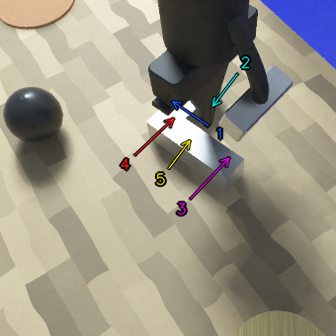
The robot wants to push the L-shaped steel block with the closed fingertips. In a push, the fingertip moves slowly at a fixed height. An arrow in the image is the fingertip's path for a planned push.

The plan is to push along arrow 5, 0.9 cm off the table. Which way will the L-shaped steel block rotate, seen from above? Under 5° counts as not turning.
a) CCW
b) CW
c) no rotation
c
